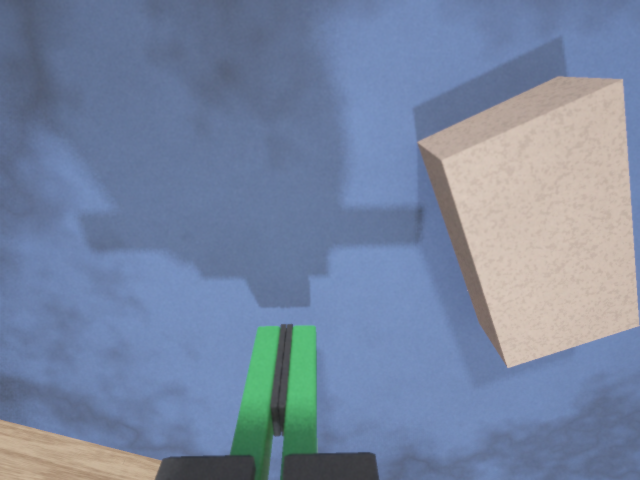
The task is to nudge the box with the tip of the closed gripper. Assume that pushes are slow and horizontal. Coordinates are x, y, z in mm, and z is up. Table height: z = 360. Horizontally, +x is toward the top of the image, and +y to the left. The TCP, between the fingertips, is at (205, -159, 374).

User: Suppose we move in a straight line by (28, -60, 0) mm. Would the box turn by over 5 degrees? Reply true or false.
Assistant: false
